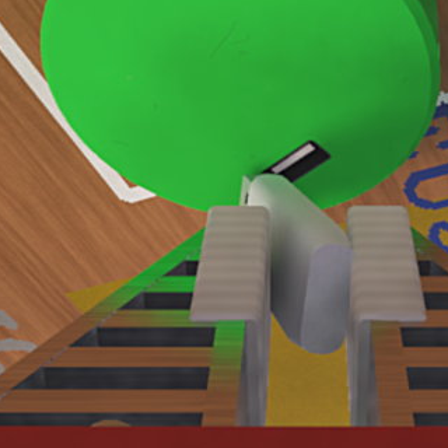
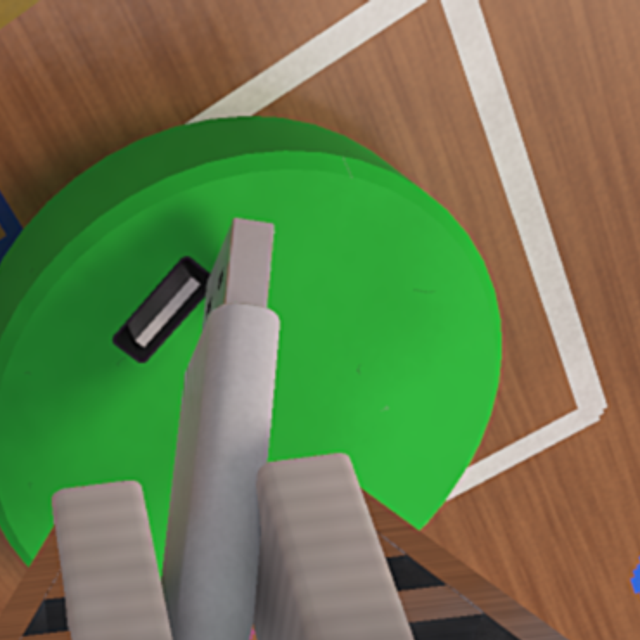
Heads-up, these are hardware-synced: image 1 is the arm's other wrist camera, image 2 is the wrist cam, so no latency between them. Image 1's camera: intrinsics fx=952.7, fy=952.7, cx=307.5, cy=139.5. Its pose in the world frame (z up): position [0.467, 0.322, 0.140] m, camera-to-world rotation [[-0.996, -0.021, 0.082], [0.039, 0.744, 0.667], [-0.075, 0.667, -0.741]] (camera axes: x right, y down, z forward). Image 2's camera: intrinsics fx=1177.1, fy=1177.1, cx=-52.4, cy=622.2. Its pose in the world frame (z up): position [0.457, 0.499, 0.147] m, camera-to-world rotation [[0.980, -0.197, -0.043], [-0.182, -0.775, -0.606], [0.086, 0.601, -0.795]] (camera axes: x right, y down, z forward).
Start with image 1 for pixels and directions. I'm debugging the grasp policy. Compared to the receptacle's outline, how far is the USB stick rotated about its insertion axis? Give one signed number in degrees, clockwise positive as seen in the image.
-35°
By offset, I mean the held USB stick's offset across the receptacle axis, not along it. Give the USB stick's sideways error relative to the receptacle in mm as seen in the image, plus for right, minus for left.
-6.9 mm
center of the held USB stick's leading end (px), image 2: (239, 253)
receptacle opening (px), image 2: (163, 311)
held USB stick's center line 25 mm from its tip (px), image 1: (282, 244)
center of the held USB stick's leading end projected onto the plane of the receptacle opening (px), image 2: (229, 240)
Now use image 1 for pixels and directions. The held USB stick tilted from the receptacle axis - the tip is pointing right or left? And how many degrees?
left, 14°
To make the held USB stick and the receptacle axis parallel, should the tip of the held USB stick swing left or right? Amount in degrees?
right, 14°
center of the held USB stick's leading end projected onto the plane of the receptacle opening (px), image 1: (253, 190)
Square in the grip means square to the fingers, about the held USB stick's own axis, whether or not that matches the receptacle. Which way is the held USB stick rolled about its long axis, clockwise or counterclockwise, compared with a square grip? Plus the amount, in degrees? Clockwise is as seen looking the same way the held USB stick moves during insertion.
clockwise, 8°
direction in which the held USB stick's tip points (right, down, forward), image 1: [-0.25, -0.16, 0.95]
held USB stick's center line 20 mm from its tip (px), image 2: (223, 411)
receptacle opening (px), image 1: (295, 165)
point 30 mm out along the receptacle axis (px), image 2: (234, 431)
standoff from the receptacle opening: 4.2 mm
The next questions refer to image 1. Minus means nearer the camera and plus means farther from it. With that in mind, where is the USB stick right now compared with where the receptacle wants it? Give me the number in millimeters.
+8.0 mm
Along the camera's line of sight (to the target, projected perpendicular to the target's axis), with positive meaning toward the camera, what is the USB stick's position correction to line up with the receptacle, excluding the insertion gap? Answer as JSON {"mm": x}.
{"mm": 8.0}
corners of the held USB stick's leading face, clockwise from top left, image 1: (243, 173), (267, 175), (258, 240), (234, 238)
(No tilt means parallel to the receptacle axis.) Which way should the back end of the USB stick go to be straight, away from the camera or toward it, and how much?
Away from the camera, 35 degrees.
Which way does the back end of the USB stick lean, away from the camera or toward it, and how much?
Toward the camera, 35 degrees.
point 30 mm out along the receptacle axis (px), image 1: (279, 297)
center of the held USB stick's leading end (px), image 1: (251, 207)
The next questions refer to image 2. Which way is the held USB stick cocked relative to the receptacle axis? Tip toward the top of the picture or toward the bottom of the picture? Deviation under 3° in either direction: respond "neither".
up
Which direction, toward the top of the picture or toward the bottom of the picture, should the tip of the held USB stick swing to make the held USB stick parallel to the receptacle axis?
down
